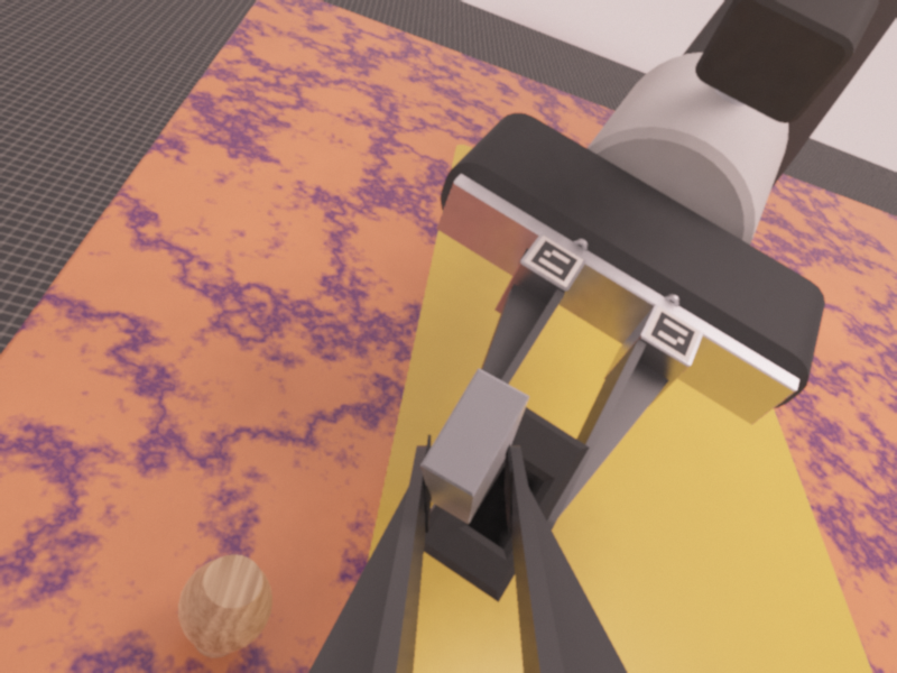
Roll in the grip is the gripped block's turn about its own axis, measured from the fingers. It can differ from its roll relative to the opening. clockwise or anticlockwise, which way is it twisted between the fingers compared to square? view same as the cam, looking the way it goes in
clockwise
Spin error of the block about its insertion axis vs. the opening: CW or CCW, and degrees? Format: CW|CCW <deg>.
CCW 3
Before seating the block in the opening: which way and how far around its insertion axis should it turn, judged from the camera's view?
clockwise 3°
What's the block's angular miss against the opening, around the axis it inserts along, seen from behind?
3 degrees counterclockwise
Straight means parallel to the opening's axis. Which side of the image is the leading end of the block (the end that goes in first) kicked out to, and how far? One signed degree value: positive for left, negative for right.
-3°
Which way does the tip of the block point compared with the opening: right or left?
Right
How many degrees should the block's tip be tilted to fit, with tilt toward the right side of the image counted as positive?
-3°
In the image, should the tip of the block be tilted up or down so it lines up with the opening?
up
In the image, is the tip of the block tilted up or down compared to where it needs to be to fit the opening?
down
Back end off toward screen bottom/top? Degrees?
Toward screen top, 6°
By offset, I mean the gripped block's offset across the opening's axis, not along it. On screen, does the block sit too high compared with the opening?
Yes
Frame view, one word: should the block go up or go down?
down
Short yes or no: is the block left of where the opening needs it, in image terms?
Yes
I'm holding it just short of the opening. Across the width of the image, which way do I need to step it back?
To the right.
